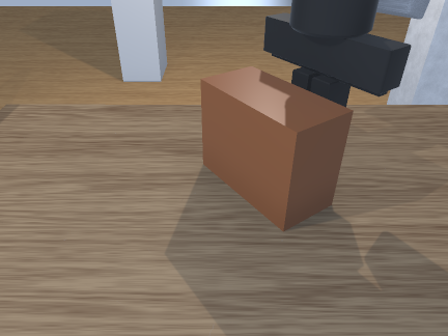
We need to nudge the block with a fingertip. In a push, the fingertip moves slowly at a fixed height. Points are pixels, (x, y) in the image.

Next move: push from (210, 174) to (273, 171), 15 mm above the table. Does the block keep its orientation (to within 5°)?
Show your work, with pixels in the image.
In the image, it goes mostly right.
The center of mass is at (266, 141). Projected to the push's height, it's at (263, 170).
The push's line passes through the center of mass.
Pushing right, through the center of mass, slides it with almost no turn.
Answer: Yes.
